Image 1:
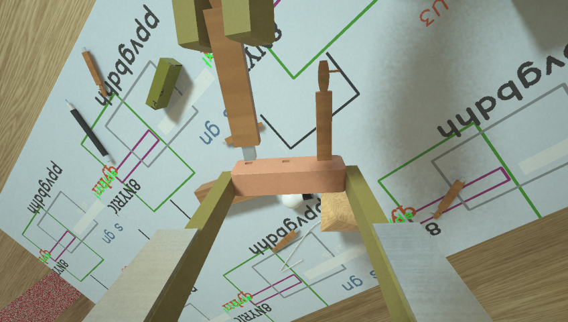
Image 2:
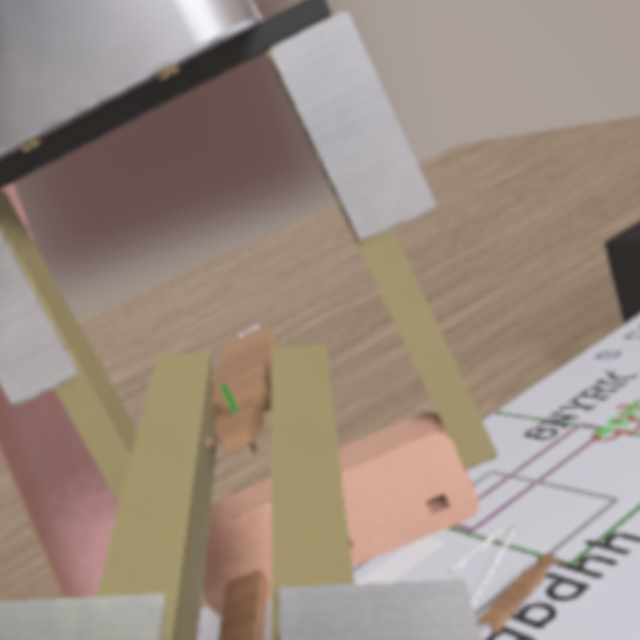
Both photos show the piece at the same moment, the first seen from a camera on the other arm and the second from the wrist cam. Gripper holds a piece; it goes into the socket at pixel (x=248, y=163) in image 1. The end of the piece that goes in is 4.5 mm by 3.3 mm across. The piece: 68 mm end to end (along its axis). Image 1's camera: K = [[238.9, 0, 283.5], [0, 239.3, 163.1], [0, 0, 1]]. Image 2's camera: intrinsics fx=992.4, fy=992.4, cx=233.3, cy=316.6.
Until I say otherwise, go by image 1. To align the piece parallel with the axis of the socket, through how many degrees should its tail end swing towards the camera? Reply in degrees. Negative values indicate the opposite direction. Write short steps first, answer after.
If it were straight, the piece would be seen about 68° from end-on
It's seen about 67° from end-on
Its tail end leans 68 - 67 = 1° nearer to the camera, so its tip points further from the camera
=> -1

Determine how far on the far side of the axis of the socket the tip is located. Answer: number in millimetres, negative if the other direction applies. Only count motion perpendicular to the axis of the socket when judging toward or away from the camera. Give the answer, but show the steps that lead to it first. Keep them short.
Image 1: tip at (250, 158), socket at (248, 163)
Image 2: tip at (252, 336), socket at (438, 504)
Let g be the gap along the axis, d the offset away from image 1's camera, and s the offset to the right in image 1
s ≈ 1.3 mm
In image 1 it looks 1.5 mm out along the axis: 0.92 g + 0.38 d = 1.5
In image 2 it looks -41.5 mm out along the axis: 0.44 g + 0.83 d + 0.35 s = -41.5
Solving: g = 28.8 mm, d = -65.8 mm
=> -65.8

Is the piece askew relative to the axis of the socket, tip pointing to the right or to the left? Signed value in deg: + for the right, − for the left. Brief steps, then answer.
Tip at (250, 158)
50 mm back along its center line: (220, 10)
If it were straight, that would be at (229, 10)
The difference has a component of 8.9 px to the left
At about 3.3 px/mm, that's 8.9 / 3.3 = 2.7 mm
Its tail end leans asin(2.7 / 50) = 3° that way, so its tip points to the right
=> 3

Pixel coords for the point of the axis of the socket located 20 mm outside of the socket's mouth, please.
(244, 135)

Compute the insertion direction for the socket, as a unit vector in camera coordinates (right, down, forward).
[0.08, 0.91, 0.40]

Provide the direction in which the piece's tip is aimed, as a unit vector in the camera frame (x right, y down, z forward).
[0.12, 0.89, 0.43]

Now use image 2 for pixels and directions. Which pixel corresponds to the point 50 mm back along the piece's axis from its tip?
(242, 405)

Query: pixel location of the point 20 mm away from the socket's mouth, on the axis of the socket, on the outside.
(449, 542)

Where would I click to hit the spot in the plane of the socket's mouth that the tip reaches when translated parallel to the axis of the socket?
(259, 303)

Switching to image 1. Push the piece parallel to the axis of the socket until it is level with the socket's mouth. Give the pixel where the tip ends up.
(259, 219)

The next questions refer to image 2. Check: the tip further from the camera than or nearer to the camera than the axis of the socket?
nearer

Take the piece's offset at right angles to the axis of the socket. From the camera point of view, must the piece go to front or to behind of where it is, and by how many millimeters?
To behind, 54.9 mm
